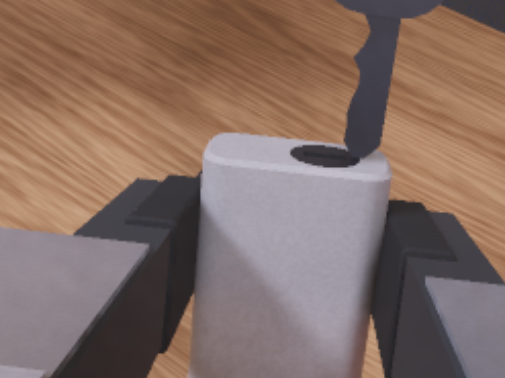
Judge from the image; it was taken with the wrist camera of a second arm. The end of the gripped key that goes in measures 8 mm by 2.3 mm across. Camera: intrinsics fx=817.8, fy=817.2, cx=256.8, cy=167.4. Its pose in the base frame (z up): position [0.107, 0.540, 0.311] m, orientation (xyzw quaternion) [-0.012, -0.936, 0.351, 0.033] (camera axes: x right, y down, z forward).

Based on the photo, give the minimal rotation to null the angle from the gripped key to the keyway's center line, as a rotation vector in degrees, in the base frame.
[-5, 2, 1]

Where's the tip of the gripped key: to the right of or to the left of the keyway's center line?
right

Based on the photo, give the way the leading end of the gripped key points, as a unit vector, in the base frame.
[0.11, 0.57, -0.81]

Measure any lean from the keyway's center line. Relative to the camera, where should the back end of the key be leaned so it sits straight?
Toward the camera

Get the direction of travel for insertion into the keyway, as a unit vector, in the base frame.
[0.06, 0.49, -0.87]

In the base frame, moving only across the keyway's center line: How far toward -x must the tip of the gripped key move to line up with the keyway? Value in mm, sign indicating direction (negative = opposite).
-6.3

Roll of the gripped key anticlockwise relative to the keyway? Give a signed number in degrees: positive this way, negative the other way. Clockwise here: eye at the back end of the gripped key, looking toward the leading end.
-5

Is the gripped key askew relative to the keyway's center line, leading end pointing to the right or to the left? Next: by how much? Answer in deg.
left, 1 degree

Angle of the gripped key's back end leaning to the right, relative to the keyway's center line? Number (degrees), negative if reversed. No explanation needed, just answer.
1

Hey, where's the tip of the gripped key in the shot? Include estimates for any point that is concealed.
(357, 156)

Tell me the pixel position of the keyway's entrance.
(324, 156)

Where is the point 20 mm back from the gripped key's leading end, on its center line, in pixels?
(373, 55)

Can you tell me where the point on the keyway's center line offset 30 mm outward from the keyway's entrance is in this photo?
(343, 3)

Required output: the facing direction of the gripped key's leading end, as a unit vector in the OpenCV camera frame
[-0.13, 0.97, 0.23]

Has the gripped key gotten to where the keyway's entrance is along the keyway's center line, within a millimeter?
yes

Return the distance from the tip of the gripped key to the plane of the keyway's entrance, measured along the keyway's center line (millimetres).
0.6 mm

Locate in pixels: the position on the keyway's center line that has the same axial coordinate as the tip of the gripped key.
(325, 153)

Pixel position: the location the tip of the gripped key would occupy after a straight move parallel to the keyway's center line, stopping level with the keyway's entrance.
(357, 159)
